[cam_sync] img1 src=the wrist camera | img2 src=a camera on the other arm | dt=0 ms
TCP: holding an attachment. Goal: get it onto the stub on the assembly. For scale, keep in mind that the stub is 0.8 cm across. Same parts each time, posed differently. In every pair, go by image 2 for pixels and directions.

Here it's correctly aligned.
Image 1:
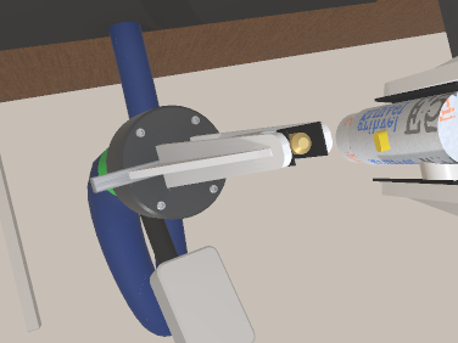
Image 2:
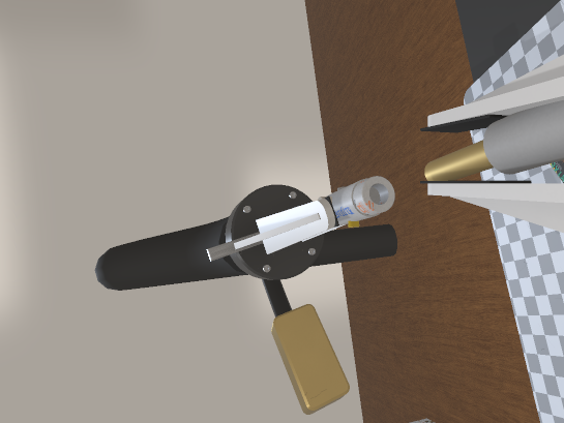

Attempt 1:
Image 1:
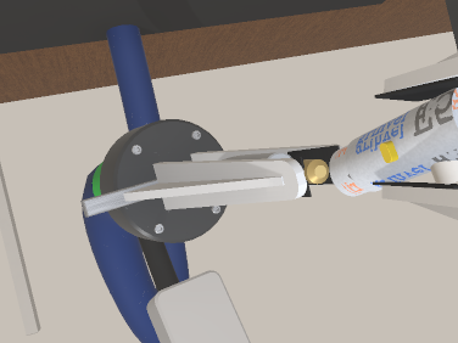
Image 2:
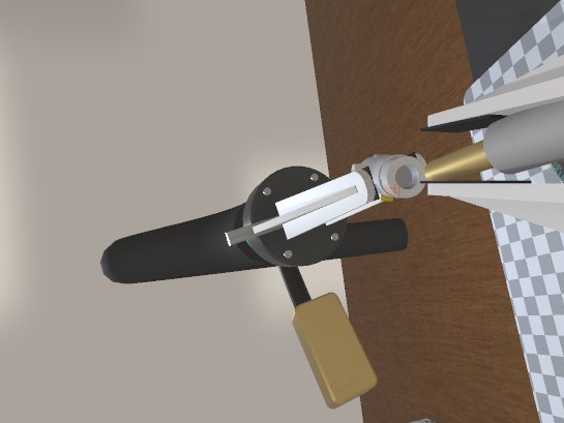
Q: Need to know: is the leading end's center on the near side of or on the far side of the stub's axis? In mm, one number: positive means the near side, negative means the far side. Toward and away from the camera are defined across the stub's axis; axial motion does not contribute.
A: 0
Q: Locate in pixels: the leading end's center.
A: (407, 177)

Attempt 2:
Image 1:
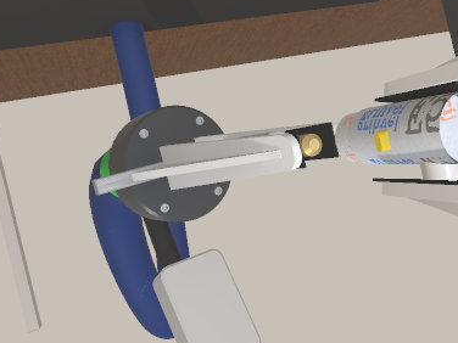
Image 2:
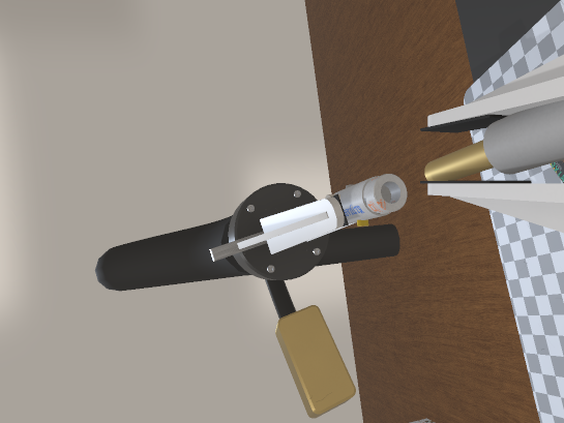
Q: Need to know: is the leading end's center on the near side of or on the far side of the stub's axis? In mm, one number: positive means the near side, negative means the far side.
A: -1
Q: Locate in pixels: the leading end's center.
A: (390, 192)
